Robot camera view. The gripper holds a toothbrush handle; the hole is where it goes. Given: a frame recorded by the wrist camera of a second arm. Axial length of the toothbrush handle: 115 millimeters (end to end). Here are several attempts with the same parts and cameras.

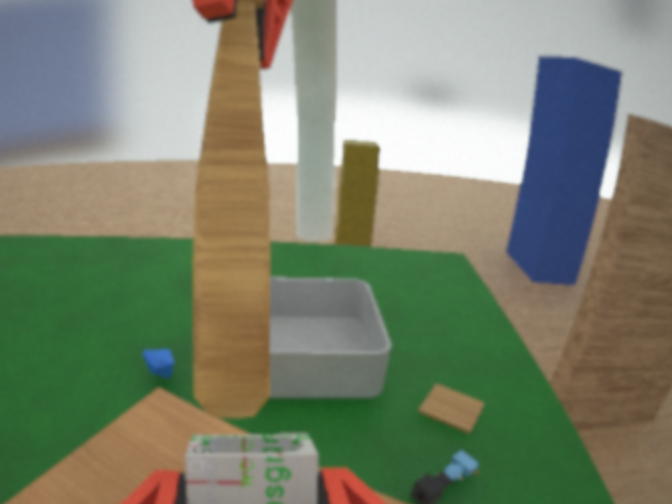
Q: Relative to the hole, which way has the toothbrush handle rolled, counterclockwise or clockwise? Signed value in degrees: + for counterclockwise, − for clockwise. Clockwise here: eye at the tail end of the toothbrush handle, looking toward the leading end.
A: +6

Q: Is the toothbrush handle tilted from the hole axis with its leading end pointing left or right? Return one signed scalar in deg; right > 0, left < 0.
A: 0

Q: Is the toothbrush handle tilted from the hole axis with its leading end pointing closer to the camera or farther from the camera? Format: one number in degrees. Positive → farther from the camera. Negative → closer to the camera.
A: +1

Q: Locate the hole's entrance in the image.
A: [250, 444]

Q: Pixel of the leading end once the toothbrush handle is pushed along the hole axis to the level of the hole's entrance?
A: [232, 423]

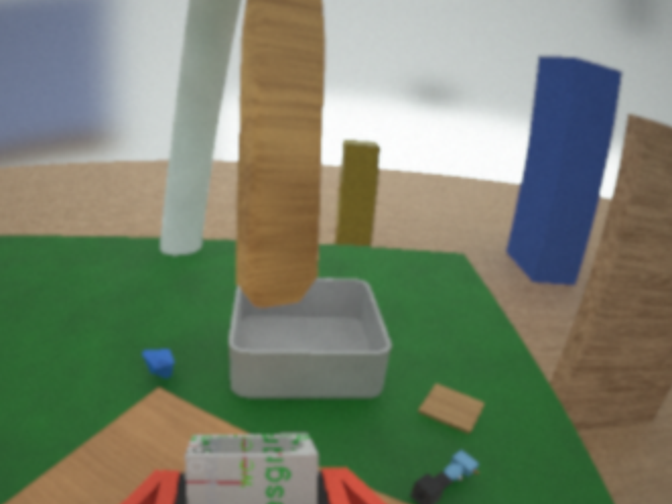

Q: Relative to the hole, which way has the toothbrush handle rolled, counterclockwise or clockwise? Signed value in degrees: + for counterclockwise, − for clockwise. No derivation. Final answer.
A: +27

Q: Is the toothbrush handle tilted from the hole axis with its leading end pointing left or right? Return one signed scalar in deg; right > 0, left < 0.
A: -1

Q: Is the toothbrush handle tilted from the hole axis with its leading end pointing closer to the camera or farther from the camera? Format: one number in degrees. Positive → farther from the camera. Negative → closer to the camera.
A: +17

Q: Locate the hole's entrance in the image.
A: [250, 444]

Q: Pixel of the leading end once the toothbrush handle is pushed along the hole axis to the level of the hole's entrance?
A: [277, 440]

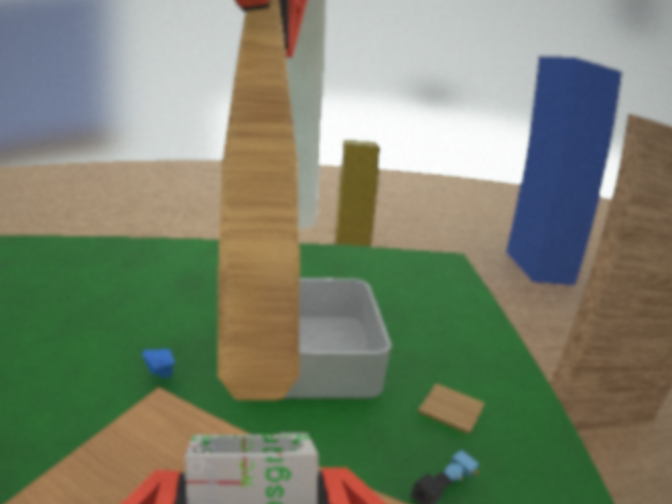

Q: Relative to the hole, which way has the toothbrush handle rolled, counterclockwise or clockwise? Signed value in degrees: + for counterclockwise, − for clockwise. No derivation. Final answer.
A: +4

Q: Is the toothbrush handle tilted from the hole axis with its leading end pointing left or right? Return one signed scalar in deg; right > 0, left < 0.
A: 0

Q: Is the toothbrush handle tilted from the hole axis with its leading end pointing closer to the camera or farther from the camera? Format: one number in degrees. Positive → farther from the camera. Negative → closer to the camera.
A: -3

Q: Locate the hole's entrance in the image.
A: [250, 444]

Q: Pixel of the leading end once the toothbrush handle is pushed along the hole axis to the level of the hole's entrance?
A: [259, 431]
